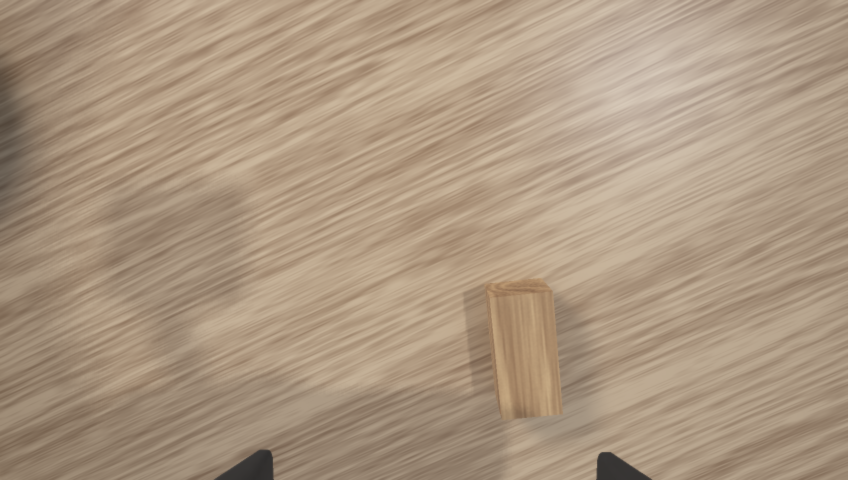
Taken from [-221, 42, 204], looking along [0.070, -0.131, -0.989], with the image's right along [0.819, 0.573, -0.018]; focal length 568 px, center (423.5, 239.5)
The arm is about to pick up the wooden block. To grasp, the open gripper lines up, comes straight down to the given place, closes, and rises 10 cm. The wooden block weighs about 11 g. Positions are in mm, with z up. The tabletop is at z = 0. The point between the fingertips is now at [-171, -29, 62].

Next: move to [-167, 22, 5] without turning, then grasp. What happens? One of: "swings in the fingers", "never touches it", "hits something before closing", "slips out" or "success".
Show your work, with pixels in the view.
Open fingertips: [404, 287] and [649, 287]
Their height above the table: 5 mm
Way in: clear.
The fingers overlap it by 16 mm from their tips.
Width at the pads: 21 mm
Once gripped, the pads press on it head-on.
Weight: about 11 g
Center of mass: [522, 346], 19 mm horizontally from the middle of where it's gripped
The pads can hold that.
Answer: success

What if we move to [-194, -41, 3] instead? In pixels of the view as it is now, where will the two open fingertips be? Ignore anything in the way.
[248, 381] and [481, 382]

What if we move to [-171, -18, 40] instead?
[313, 409] and [599, 411]
